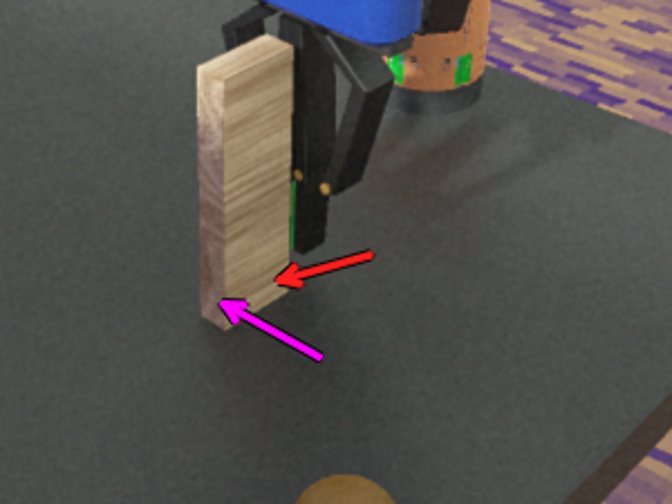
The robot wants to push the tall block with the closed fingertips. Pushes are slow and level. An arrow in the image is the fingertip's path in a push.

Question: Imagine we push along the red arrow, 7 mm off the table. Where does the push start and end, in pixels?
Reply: From (370, 255) to (280, 280)

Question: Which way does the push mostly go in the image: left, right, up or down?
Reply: left

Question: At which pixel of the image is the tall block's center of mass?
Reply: (245, 186)

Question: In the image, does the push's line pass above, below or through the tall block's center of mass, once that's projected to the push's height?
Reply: Through it

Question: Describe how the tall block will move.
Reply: It slides along with almost no turn.
